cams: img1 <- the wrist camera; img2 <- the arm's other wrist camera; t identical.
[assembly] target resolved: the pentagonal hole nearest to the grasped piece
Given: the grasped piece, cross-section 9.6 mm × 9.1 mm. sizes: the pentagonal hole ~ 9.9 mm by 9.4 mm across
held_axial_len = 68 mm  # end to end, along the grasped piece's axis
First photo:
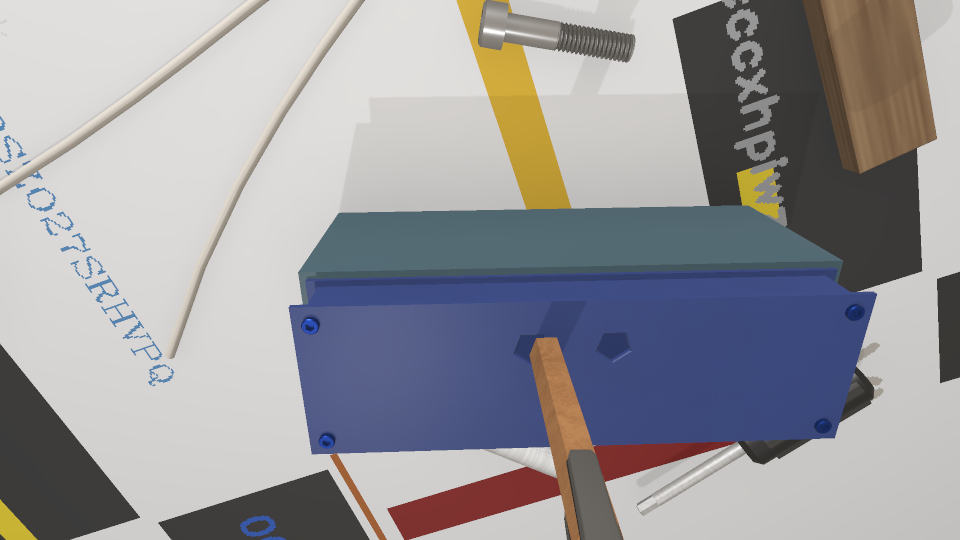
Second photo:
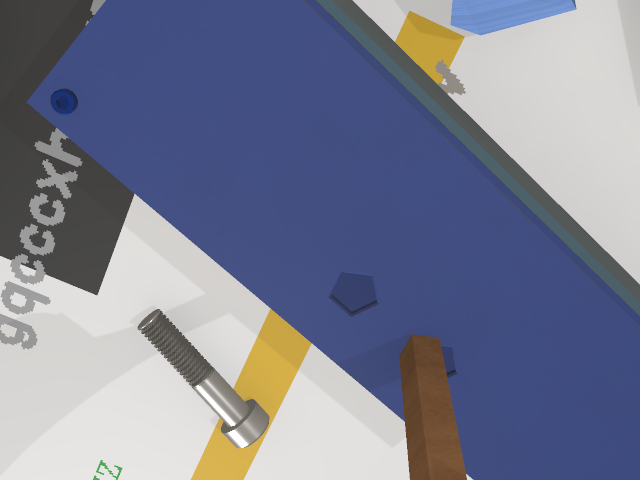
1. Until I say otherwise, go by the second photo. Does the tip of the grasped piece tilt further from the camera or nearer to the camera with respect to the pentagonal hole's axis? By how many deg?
0.2 deg nearer
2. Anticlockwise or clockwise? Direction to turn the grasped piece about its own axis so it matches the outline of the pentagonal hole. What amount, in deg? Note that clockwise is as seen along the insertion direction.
0.0 deg
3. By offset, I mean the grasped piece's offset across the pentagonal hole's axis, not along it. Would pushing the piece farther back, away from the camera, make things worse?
No
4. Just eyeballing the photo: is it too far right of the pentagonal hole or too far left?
It's too far left.
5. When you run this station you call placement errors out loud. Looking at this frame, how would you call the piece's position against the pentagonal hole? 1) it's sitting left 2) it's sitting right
1
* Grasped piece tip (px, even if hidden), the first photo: x=545, y=349
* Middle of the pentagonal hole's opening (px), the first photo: x=531, y=348
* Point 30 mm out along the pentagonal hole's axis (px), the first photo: x=546, y=413
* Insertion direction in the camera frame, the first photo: [-0.04, -0.39, 0.92]
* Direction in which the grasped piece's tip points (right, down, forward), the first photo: [-0.04, -0.38, 0.92]
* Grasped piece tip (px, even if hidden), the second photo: x=422, y=351
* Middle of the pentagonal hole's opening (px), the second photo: x=434, y=363
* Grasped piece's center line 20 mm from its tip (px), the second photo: x=429, y=403
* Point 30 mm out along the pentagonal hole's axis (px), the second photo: x=450, y=448
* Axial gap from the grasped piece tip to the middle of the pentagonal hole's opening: 0 mm
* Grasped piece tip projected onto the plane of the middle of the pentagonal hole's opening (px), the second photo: x=422, y=351
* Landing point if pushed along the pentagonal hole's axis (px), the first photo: x=545, y=348
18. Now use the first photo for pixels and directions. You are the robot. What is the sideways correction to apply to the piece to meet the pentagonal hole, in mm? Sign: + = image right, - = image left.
-4 mm
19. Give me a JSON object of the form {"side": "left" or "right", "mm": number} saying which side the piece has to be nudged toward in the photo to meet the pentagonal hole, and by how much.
{"side": "left", "mm": 4}
